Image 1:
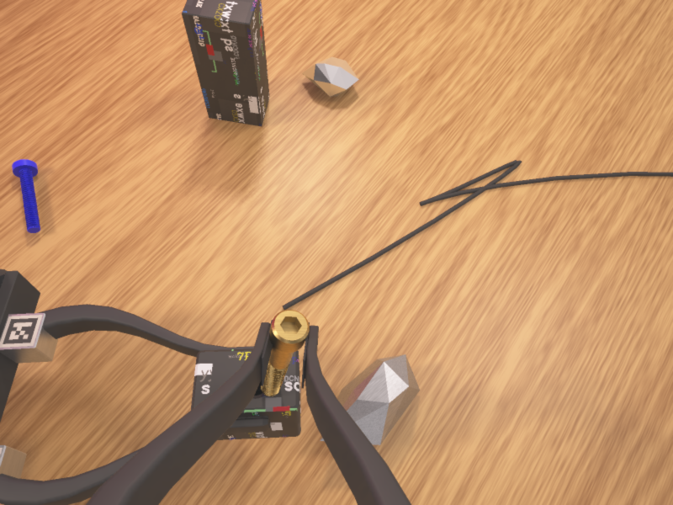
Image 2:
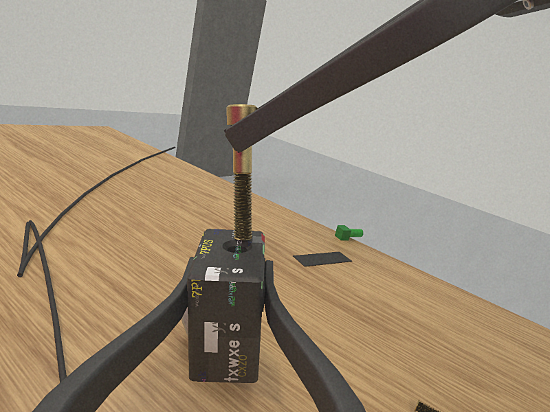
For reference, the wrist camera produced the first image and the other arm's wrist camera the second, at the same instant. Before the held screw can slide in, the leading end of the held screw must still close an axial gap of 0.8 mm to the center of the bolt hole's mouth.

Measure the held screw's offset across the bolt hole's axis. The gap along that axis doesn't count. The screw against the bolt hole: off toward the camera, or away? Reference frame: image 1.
toward the camera
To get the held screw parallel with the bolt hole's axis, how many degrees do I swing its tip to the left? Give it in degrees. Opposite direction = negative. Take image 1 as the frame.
-11
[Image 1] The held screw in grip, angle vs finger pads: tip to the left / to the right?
Left
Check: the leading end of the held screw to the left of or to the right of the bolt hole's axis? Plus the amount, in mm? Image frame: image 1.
Right, 5.3 mm
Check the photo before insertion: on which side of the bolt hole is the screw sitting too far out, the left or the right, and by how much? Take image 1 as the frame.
The right, 5.3 mm
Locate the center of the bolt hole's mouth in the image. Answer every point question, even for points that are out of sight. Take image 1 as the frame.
[256, 383]
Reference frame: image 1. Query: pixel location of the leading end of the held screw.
[270, 387]
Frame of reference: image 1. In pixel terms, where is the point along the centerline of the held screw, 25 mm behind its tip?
[278, 362]
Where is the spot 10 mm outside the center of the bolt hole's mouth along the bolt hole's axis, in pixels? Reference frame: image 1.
[253, 375]
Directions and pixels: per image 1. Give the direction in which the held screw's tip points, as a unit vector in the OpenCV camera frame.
[-0.23, 0.58, 0.78]
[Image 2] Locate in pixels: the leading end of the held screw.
[243, 238]
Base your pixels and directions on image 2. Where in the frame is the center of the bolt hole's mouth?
[237, 246]
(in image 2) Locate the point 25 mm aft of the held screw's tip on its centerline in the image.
[242, 179]
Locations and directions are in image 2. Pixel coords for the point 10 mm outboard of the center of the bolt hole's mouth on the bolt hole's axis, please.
[238, 223]
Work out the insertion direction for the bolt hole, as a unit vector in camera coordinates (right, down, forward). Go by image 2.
[-0.06, 0.94, 0.34]
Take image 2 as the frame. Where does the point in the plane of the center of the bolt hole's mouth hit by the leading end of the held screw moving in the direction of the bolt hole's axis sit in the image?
[243, 240]
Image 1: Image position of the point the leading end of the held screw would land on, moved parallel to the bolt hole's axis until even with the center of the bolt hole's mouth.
[270, 387]
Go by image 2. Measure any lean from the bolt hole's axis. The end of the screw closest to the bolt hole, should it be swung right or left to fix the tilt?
It should be swung left.
